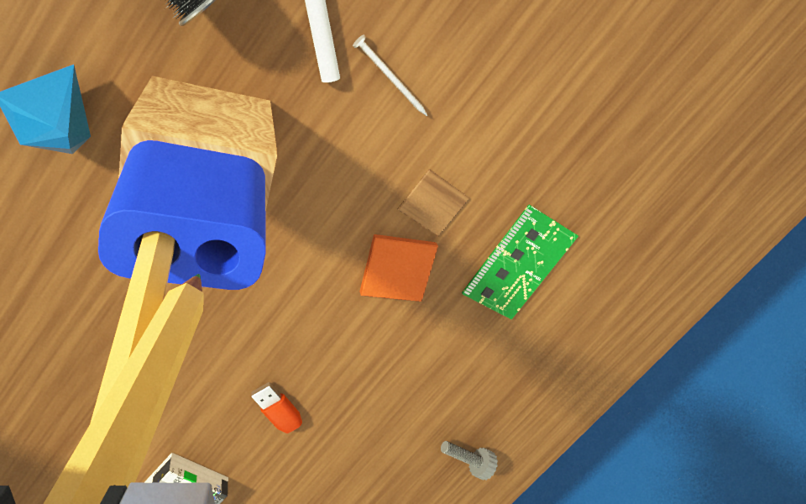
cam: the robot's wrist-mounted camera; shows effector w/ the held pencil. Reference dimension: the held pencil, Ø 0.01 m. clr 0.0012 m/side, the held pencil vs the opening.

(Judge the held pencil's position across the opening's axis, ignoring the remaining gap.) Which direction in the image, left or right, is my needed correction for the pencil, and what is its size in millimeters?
Right, 4.7 mm
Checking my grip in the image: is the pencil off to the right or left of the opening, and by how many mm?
Left, 4.7 mm
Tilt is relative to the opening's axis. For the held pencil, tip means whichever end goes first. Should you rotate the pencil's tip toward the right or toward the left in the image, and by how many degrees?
Toward the left, 6°
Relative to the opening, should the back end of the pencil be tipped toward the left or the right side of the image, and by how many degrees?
Toward the right side, 6 degrees
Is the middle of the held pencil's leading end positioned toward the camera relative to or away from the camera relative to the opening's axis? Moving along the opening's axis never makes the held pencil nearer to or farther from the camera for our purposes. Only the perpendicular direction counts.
Away
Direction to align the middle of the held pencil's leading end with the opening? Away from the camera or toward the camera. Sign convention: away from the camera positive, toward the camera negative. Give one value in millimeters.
-3.4
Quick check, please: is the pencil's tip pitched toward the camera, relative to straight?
No
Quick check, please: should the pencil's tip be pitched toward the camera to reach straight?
Yes
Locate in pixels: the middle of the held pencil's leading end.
[198, 275]
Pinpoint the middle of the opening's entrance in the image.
[217, 257]
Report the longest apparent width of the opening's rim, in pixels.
44 px
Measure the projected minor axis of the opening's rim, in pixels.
34 px
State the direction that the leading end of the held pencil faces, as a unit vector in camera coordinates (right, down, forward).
[-0.16, -0.27, 0.95]
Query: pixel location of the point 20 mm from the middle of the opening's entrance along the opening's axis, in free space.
[213, 299]
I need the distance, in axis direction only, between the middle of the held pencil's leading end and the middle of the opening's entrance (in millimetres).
5.0 mm
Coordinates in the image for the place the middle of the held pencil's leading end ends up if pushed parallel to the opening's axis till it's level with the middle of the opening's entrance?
[199, 265]
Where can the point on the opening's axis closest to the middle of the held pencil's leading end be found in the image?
[216, 267]
